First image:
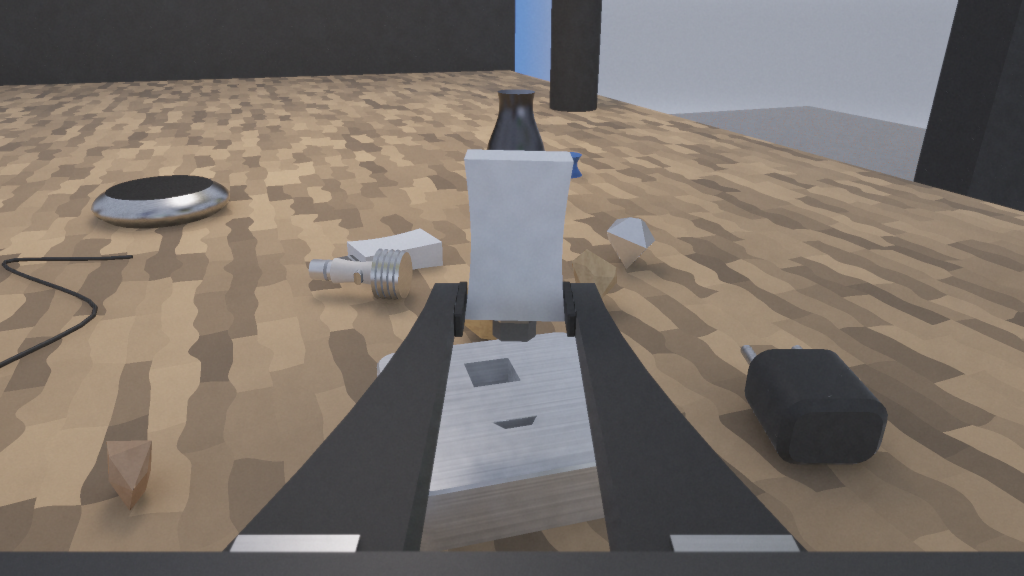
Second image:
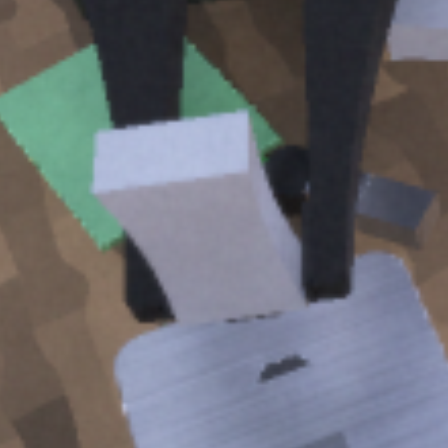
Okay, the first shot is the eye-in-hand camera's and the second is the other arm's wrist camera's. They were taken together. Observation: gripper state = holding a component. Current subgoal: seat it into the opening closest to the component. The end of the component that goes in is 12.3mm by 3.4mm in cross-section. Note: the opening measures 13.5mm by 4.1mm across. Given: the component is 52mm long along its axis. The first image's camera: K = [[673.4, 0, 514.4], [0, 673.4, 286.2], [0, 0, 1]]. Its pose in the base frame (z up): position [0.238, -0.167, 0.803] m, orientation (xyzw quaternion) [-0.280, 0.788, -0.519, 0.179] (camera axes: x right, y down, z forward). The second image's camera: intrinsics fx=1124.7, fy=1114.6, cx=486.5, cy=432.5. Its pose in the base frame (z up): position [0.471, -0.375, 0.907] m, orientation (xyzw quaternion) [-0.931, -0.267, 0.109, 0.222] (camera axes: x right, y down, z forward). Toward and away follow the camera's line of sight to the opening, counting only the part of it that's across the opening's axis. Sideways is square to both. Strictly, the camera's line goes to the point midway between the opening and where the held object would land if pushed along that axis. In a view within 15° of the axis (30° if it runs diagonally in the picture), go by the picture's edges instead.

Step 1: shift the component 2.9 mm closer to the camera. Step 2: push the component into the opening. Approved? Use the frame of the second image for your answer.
Not yet. That move goes the wrong way. Twist the component 16 degrees counterclockwise, as seen from its top. Shift the component 2.9 mm farther from the camera. Then guide it straight in.
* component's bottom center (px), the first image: (514, 339)
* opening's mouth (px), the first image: (516, 422)
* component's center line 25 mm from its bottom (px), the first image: (516, 254)
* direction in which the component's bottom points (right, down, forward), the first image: [-0.02, 0.93, 0.37]
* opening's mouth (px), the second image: (281, 366)
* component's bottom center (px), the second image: (255, 312)
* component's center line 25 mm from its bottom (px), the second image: (219, 243)
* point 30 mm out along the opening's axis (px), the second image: (246, 292)
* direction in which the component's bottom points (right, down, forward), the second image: [0.10, 0.44, 0.89]
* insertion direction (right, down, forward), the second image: [0.09, 0.47, 0.88]
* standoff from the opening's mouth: 26.2 mm
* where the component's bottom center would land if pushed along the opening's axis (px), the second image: (285, 376)
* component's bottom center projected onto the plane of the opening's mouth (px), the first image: (513, 417)
